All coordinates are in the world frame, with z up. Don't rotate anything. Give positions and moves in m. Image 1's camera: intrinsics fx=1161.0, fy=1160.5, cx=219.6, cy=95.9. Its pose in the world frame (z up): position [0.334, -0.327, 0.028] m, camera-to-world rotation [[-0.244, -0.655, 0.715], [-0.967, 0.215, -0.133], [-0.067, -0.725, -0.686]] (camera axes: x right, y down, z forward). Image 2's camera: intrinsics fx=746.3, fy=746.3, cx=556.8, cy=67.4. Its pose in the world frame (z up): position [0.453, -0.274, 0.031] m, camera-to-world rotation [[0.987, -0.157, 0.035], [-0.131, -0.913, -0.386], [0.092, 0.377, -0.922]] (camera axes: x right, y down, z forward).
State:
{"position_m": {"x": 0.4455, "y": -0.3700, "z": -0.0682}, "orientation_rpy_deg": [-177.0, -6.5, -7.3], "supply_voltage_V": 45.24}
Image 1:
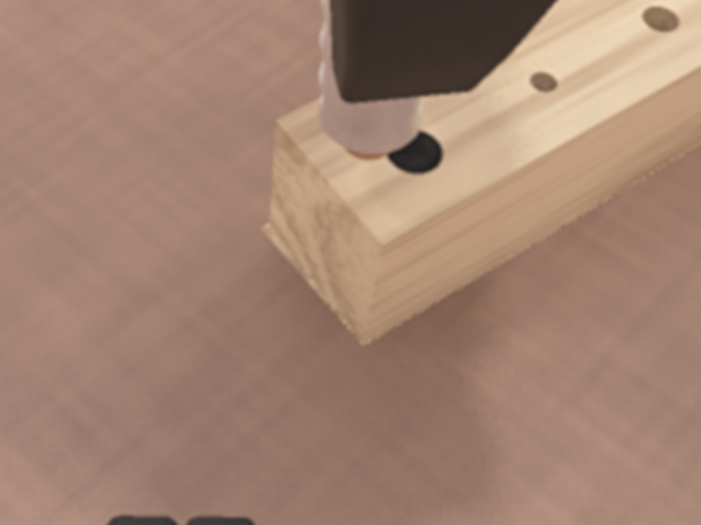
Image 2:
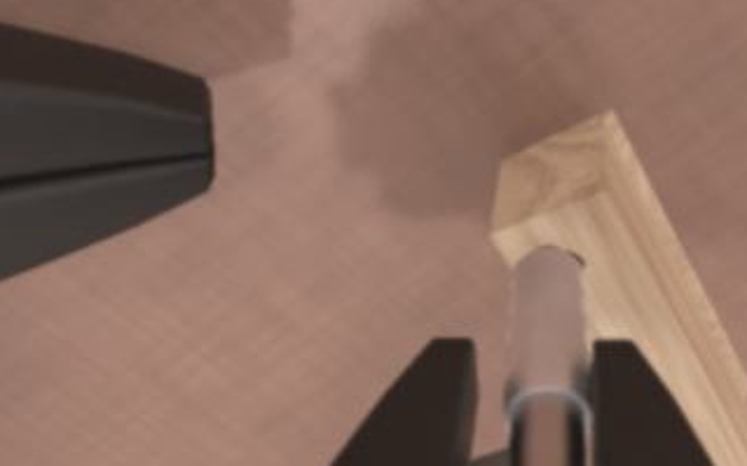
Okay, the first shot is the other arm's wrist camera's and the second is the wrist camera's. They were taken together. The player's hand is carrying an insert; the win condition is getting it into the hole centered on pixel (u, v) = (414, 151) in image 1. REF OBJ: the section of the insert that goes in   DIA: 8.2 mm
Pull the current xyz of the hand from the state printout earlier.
{"x": 0.4455, "y": -0.3700, "z": -0.0682}
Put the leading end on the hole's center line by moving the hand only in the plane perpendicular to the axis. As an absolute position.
{"x": 0.4477, "y": -0.3794, "z": -0.0683}
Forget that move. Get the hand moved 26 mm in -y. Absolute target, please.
{"x": 0.4455, "y": -0.3960, "z": -0.0682}
